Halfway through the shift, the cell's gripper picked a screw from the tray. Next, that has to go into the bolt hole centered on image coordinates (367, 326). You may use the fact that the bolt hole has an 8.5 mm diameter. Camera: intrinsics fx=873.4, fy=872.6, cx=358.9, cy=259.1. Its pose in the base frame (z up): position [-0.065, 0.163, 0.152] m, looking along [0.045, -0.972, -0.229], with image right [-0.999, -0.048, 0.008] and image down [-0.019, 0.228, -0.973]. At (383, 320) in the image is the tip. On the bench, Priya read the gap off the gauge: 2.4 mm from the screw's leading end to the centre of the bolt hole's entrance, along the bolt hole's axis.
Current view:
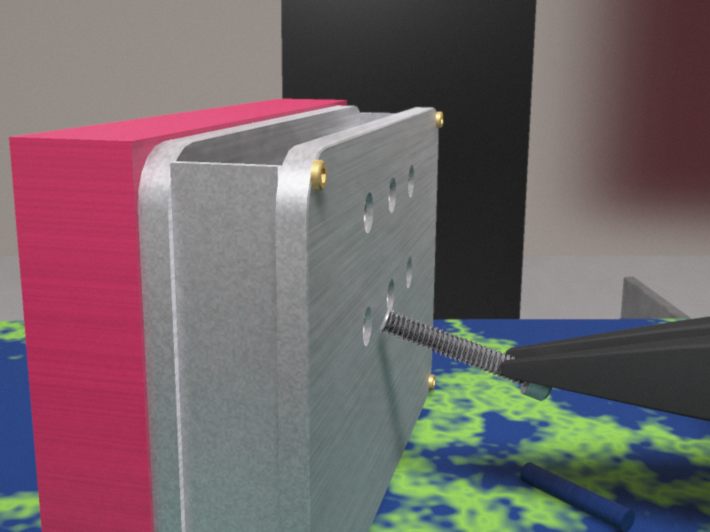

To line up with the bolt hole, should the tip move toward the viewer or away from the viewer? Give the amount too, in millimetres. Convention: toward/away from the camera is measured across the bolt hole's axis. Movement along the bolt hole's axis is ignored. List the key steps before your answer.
Tip at (383, 320), bolt hole at (367, 326)
Gap along the axis ≈ 2.4 mm
Pushed straight in, it lands at (376, 319)
Its miss has a component of 8.1 px away from the viewer
Scale that way ≈ 0.68 px/mm
Offset = 8.1 / 0.68 = 11.9 mm
So: 11.9 mm toward
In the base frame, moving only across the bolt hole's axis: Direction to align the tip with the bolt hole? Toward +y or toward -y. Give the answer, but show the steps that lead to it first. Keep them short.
Move toward the bottom of the picture ≈ 2.2 mm, along [0.06, 0.30, -0.95]
Move away from the viewer ≈ -12.0 mm, along [-0.18, -0.94, -0.30]
y: 2.2 × 0.3 + -12.0 × -0.94 = 11.9 mm
So: +y
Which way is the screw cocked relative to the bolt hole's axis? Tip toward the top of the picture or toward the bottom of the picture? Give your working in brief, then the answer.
Tip at (383, 320)
30 mm back along its center line: (473, 354)
If it were straight, that would be at (480, 327)
The difference has a component of 27.3 px toward the bottom of the picture
At about 3.25 px/mm, that's 27.3 / 3.25 = 8.4 mm
Its tail end leans asin(8.4 / 30) = 16° that way, so its tip points toward the top of the picture
So: Up
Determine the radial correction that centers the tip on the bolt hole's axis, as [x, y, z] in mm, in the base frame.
[2.3, 11.9, 1.5]
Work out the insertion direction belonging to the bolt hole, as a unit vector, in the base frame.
[0.98, -0.19, 0.00]
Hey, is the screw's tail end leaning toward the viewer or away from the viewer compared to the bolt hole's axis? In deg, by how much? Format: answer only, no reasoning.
14° away
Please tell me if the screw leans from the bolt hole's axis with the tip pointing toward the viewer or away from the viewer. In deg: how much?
14° toward
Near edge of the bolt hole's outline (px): (364, 325)
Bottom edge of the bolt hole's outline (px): (366, 340)
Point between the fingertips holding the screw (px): (503, 362)
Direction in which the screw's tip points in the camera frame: [-0.93, -0.36, 0.00]
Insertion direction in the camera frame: [-0.97, -0.06, 0.23]
